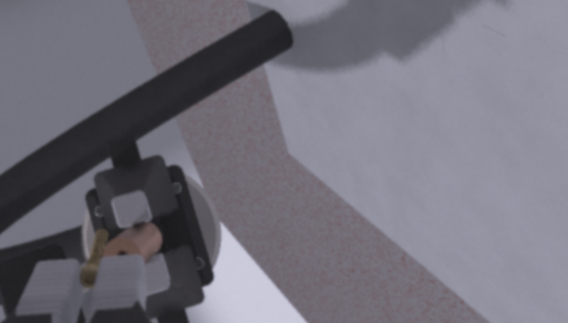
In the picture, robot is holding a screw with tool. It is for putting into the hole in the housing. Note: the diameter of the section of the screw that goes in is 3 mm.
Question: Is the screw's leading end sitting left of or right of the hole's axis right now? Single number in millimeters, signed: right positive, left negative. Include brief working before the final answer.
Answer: Tip at (101, 234), hole at (122, 257)
Gap along the axis ≈ 16.1 mm
Pushed straight in, it lands at (121, 221)
Its miss has a component of 0.9 px left
Scale that way ≈ 3.54 px/mm
Offset = 0.9 / 3.54 = 0.3 mm
So: -0.3
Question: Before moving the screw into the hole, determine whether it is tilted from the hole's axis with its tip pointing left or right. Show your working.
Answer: Tip at (101, 234)
20 mm back along its center line: (92, 270)
If it were straight, that would be at (71, 254)
The difference has a component of 19.4 px right
At about 4.42 px/mm, that's 19.4 / 4.42 = 4.4 mm
Its rear end leans asin(4.4 / 20) = 13° that way, so its tip points left
So: left
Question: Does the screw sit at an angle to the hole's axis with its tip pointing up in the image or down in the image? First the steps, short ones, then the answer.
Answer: Tip at (101, 234)
20 mm back along its center line: (92, 270)
If it were straight, that would be at (71, 254)
The difference has a component of 15.8 px down in the image
At about 4.58 px/mm, that's 15.8 / 4.58 = 3.4 mm
Its rear end leans asin(3.4 / 20) = 10° that way, so its tip points up in the image
So: up
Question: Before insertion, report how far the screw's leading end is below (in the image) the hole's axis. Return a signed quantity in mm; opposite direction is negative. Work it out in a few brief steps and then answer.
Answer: Tip at (101, 234), hole at (122, 257)
Gap along the axis ≈ 16.1 mm
Pushed straight in, it lands at (121, 221)
Its miss has a component of 36.1 px up in the image
Scale that way ≈ 3.64 px/mm
Offset = 36.1 / 3.64 = 9.9 mm
So: -9.9
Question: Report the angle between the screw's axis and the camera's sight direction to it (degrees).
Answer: 23
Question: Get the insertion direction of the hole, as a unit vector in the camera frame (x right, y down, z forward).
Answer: [0.20, -0.07, 0.98]
